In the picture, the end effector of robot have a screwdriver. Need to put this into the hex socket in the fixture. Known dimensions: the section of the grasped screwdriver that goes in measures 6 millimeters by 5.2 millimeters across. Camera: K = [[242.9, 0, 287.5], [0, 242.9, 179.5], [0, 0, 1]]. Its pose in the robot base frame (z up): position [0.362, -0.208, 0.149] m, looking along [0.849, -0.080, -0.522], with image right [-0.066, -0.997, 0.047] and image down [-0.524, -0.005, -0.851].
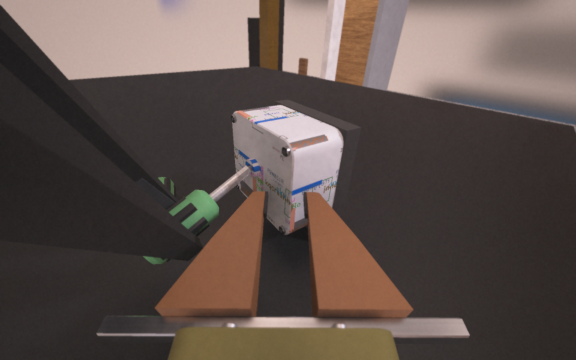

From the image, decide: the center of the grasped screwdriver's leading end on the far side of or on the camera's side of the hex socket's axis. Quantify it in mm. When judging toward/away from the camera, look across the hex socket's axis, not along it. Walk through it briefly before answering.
Leading end at (248,169), hex socket at (249,168)
Gap along the axis ≈ 2.5 mm
Pushed straight in, it lands at (252,168)
Its miss has a component of 2.2 px towards the camera
Scale that way ≈ 0.63 px/mm
Offset = 2.2 / 0.63 = 3.5 mm
Answer: Camera's side, 3.5 mm
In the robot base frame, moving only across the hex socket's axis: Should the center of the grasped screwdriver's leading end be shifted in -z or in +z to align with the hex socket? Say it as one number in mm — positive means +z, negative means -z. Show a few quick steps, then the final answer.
Move down in the image ≈ -0.2 mm, along [-0.45, -0.28, -0.85]
Move away from the camera ≈ 3.5 mm, along [0.72, 0.46, -0.53]
z: -0.2 × -0.85 + 3.5 × -0.53 = -1.7 mm
Answer: -1.7
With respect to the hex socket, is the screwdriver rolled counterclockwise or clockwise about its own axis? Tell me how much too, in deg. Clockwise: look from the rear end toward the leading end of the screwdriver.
Unclear from this view: somewhere between 30° clockwise and 20° counterclockwise. A closer look or another angle would help.
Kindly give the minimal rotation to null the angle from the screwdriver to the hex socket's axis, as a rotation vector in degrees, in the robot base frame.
[17, 11, -9]
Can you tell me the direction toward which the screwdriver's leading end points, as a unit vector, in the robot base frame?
[0.63, -0.70, 0.34]
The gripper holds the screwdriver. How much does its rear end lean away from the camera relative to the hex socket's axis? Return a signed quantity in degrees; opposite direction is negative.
3
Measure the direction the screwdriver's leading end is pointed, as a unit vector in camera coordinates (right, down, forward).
[0.67, -0.62, 0.42]
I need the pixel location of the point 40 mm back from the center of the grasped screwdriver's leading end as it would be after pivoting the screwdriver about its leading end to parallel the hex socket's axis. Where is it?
(184,187)
